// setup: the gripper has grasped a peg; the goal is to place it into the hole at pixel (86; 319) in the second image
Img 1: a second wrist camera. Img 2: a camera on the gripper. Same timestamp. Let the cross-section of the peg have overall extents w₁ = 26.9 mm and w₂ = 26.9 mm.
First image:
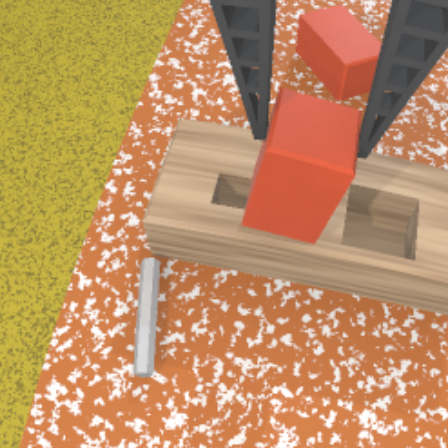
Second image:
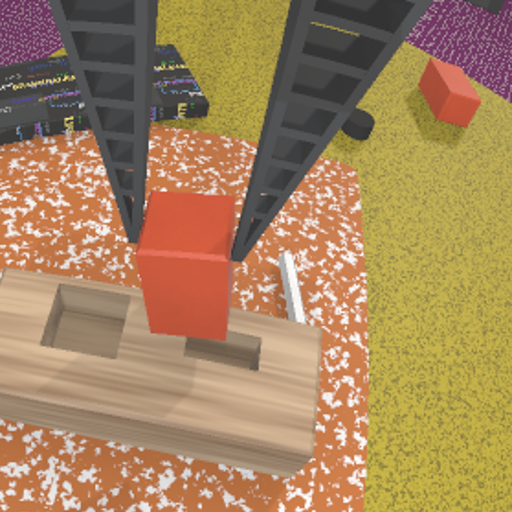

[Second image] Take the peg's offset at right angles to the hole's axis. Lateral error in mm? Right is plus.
39 mm
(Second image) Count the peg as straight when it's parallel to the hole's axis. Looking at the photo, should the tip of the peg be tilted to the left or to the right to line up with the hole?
To the left.
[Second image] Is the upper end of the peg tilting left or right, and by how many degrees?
Left, 9 degrees
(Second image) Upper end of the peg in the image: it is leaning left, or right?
left
